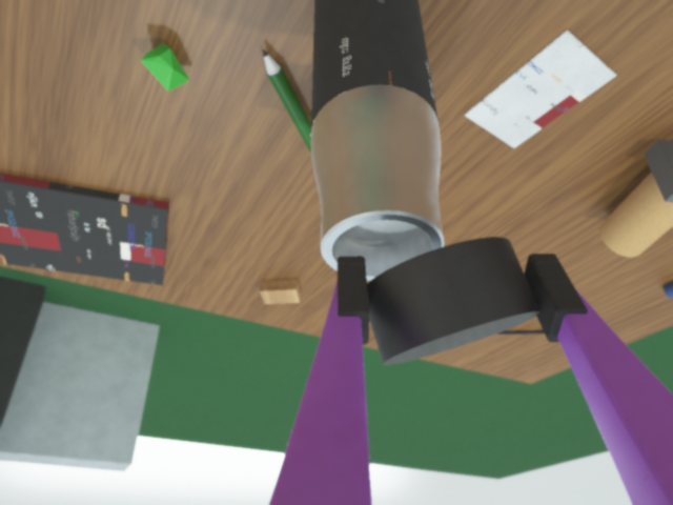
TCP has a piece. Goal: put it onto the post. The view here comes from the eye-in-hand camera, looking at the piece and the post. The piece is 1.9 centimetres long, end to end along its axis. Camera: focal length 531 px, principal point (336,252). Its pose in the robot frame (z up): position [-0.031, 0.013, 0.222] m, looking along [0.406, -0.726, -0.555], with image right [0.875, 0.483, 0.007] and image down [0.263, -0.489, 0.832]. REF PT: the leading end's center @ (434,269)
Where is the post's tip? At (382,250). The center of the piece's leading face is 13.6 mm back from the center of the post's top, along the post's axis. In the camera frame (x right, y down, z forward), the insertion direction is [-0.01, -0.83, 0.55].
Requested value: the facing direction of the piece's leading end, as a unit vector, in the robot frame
[-0.36, 0.09, -0.93]
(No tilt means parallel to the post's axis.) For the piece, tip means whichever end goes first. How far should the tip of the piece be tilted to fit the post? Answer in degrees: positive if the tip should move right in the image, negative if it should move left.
+13.4°
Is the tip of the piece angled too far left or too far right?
Too far left
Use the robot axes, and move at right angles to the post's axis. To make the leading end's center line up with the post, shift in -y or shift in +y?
-y
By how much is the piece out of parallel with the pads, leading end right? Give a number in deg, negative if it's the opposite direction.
-15.9
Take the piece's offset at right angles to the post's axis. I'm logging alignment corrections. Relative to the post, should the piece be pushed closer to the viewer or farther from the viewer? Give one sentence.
It should be pushed farther from the viewer.
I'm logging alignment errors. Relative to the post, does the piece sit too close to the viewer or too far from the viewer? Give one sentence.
It sits too close to the viewer.
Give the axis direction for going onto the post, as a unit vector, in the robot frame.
[0.00, 0.00, -1.00]
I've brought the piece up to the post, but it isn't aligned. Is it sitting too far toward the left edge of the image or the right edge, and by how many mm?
The right edge, 13.9 mm
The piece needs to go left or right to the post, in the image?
Left
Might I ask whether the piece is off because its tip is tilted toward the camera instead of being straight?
Yes
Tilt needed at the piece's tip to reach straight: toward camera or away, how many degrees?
Away, 17.6°
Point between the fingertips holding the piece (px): (444,270)
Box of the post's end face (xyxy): [323, 214, 441, 280]
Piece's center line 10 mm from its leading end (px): (447,305)
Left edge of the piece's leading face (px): (361,293)
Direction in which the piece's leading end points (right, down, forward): [-0.28, -0.91, 0.30]
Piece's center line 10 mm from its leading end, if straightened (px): (438,303)
